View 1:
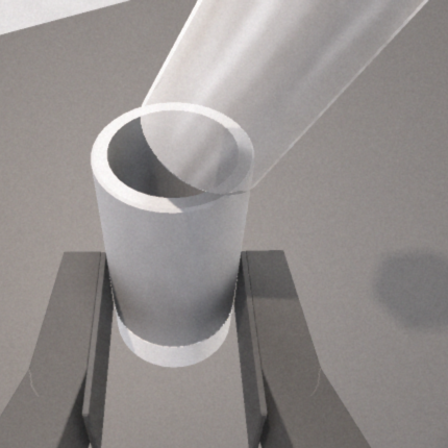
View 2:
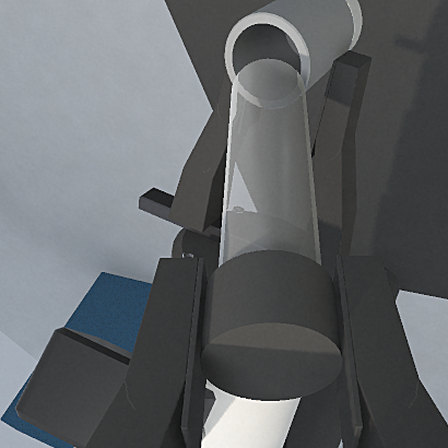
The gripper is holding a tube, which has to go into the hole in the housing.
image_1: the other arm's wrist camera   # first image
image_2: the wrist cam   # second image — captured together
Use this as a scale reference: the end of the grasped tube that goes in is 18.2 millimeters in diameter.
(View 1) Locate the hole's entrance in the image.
(172, 150)
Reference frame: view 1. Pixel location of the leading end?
(201, 141)
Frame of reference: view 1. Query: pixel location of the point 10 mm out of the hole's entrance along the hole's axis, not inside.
(172, 90)
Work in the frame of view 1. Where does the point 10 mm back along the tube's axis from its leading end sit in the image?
(241, 86)
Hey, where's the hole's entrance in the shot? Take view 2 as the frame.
(265, 63)
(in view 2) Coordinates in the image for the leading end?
(268, 91)
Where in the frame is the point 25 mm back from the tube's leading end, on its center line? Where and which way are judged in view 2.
(268, 152)
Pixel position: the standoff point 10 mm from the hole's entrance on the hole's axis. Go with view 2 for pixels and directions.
(248, 75)
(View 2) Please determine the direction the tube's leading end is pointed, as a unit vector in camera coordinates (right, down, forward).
[0.00, -0.75, 0.67]
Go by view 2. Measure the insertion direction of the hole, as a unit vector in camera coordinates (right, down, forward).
[0.41, -0.56, 0.71]
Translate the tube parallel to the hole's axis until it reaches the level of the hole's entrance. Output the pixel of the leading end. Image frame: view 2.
(276, 85)
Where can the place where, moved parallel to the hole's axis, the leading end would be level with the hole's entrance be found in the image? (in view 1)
(200, 171)
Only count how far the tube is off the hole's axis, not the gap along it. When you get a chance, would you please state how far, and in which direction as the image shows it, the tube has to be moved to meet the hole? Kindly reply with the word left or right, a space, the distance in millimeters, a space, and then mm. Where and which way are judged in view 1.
left 4.0 mm
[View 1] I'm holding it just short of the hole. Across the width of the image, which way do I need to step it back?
To the left.
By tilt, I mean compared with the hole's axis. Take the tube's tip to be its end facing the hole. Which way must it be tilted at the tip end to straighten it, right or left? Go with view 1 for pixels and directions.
right
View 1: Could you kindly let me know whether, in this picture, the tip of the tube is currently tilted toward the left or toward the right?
The tip is tilted toward the left.
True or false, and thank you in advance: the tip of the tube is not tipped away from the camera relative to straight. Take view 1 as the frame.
False
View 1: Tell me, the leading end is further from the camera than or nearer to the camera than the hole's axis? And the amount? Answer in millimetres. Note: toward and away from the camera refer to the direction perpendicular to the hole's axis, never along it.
4.2 mm nearer
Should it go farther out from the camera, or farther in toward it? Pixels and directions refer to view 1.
Farther out from the camera, 4.2 mm.
